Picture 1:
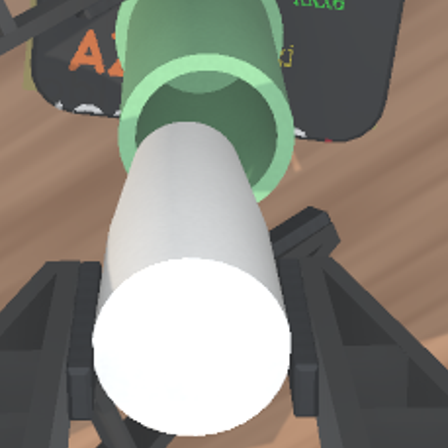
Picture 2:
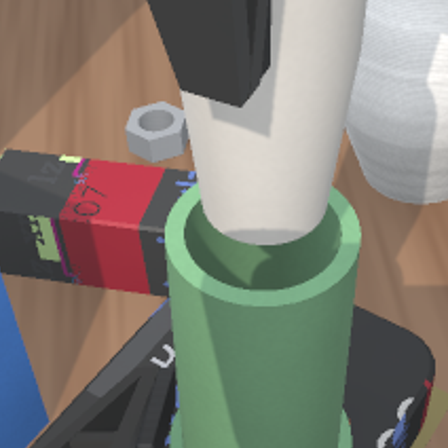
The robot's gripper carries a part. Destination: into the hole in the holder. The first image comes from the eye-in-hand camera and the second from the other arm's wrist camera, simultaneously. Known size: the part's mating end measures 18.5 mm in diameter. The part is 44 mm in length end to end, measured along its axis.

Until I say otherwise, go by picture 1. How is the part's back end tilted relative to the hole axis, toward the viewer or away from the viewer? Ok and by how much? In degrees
0°
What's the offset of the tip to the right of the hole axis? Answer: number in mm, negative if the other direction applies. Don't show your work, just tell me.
-3
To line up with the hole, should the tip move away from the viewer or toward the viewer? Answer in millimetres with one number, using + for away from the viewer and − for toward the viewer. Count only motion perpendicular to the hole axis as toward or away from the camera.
-1
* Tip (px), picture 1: (186, 172)
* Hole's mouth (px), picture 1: (206, 137)
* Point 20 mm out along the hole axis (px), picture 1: (210, 199)
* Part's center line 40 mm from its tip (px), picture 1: (190, 328)
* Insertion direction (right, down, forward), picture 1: [0.02, -0.31, 0.95]
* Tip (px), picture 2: (264, 199)
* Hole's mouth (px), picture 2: (263, 230)
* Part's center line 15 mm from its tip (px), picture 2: (266, 94)
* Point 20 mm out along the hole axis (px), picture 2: (264, 100)
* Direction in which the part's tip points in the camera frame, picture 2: [-0.03, 0.71, 0.70]
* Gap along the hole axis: 8 mm
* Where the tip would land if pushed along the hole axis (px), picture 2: (264, 250)
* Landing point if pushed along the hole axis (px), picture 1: (185, 148)
